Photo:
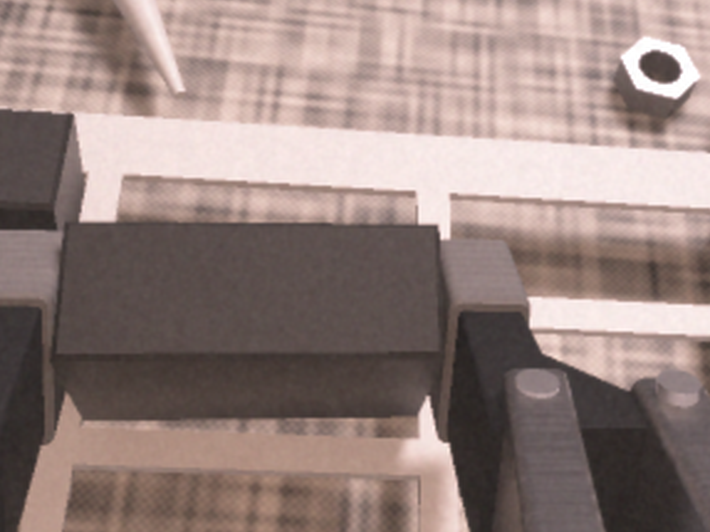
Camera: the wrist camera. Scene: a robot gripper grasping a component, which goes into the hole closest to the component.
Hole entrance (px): x=257, y=372
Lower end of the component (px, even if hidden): x=254, y=359
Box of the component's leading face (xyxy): [90, 305, 411, 416]
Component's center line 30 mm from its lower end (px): x=253, y=291
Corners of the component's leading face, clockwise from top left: x=99, y=305, x=408, y=305, x=411, y=413, x=90, y=416
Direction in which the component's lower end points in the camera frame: [-0.12, 0.46, 0.88]
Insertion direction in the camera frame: [-0.13, 0.62, 0.77]
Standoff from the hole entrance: 3.5 mm
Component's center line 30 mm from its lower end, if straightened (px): x=259, y=244
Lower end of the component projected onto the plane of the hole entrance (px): x=254, y=370
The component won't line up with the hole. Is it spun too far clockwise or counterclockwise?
It's spun 3° too far counterclockwise.
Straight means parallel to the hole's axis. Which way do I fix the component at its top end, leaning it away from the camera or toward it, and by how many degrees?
Away from the camera, 11°
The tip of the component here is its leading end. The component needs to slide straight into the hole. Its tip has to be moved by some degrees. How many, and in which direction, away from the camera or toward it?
11 degrees, toward the camera.
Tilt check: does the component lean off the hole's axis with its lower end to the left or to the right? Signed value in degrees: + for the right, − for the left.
1
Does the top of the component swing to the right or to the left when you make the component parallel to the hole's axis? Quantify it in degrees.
Right, 1°
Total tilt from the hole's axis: 12°
